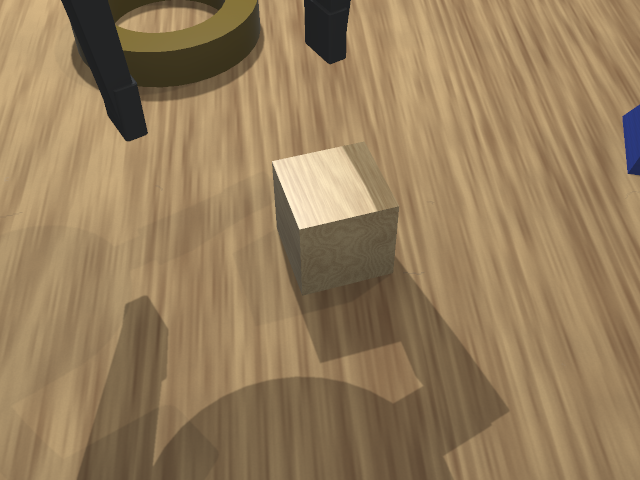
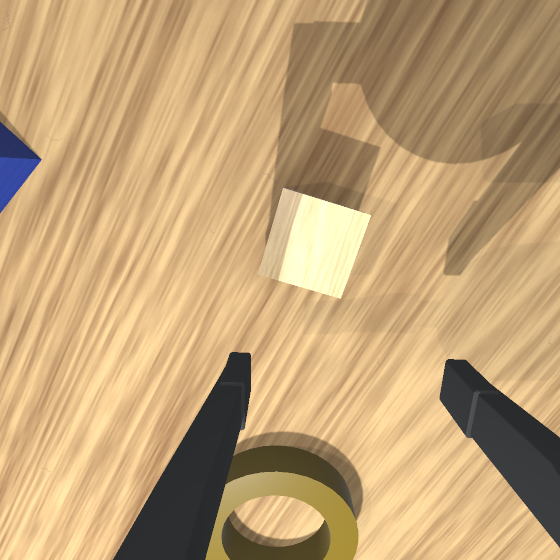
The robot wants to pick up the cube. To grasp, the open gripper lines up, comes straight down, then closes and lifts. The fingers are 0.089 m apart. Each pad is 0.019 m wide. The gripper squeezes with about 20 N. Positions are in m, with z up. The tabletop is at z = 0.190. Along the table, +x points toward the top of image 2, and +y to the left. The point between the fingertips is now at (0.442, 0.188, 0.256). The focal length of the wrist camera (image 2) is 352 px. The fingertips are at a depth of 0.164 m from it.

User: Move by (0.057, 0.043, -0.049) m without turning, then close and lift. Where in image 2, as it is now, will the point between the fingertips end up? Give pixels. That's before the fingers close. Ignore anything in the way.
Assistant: (260, 239)

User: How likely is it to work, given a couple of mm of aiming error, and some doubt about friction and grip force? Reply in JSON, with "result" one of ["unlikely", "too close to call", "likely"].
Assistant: {"result": "unlikely"}

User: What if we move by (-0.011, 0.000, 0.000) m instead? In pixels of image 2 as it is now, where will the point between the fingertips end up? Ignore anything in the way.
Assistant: (345, 397)

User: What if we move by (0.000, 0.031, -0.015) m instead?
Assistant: (280, 360)

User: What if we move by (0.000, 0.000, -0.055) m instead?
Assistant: (331, 329)

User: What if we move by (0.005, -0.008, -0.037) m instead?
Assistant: (349, 334)
